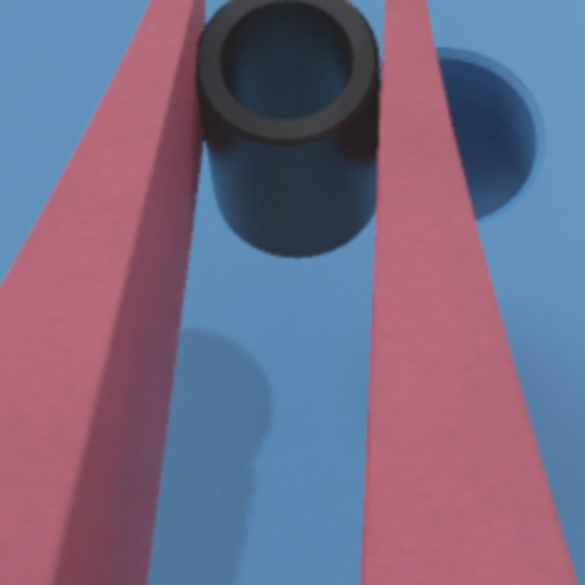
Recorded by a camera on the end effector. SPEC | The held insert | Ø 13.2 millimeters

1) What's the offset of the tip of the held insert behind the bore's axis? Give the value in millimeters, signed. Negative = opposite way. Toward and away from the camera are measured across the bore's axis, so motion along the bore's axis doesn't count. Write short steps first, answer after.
Tip at [298, 179], bore at [444, 136]
Gap along the axis ≈ 17.5 mm
Pushed straight in, it lands at [301, 270]
Its miss has a component of 138.4 px toward the viewer
Scale that way ≈ 10.8 px/mm
Offset = 138.4 / 10.8 = 12.8 mm
Answer: -12.8

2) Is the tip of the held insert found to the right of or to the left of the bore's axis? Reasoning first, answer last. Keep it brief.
Tip at [298, 179], bore at [444, 136]
Gap along the axis ≈ 17.5 mm
Pushed straight in, it lands at [301, 270]
Its miss has a component of 139.5 px to the left
Scale that way ≈ 11.89 px/mm
Offset = 139.5 / 11.89 = 11.7 mm
Answer: Left

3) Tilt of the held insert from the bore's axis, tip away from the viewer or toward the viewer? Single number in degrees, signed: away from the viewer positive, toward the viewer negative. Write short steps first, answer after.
If it were straight, the held insert would be seen about 26° from end-on
It's seen about 25° from end-on
Its upper end leans 26 - 25 = 1° toward the viewer, so its tip points away from the viewer
Answer: 1

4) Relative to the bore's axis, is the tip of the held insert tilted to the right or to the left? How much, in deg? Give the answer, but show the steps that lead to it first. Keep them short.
Tip at [298, 179]
20 mm back along its center line: [286, 60]
If it were straight, that would be at [294, 57]
The difference has a component of 7.8 px to the left
At about 14.18 px/mm, that's 7.8 / 14.18 = 0.6 mm
Its upper end leans asin(0.6 / 20) = 2° that way, so its tip points to the right
Answer: Right, 2°
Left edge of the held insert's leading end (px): [213, 178]
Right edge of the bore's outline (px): [537, 138]
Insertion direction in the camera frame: [0.00, 0.49, 0.87]
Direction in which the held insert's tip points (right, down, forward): [0.03, 0.48, 0.88]
